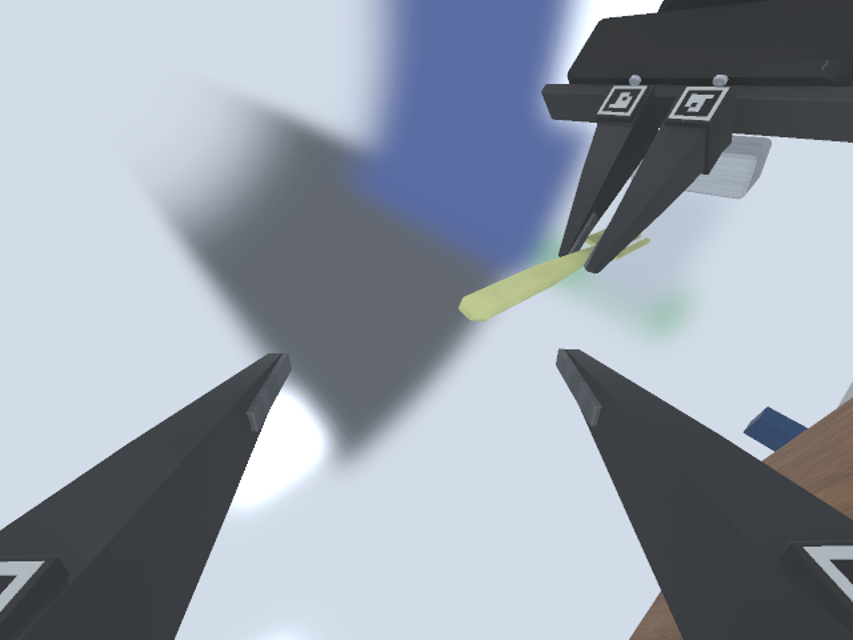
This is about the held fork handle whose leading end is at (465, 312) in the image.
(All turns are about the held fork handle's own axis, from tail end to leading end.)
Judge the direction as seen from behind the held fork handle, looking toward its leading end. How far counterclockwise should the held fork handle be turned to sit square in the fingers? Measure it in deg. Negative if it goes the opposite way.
-15
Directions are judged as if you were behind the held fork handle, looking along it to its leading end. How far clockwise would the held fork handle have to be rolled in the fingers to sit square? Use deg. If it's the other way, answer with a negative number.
15
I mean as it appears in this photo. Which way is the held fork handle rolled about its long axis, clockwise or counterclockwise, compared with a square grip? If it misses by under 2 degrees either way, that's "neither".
Clockwise
